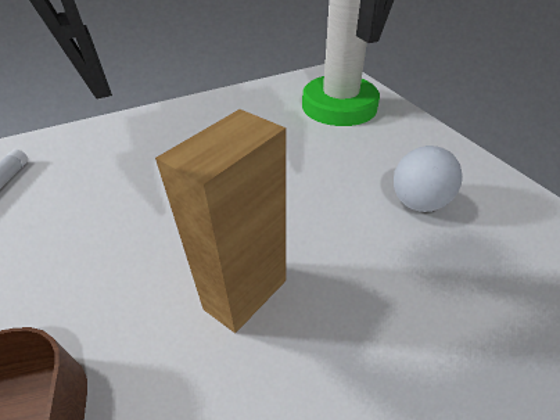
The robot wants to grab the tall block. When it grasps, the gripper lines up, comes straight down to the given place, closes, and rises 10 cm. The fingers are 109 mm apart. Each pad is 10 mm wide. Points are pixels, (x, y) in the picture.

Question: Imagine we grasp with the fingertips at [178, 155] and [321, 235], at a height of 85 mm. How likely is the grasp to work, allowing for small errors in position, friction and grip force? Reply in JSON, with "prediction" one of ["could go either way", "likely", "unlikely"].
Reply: {"prediction": "likely"}
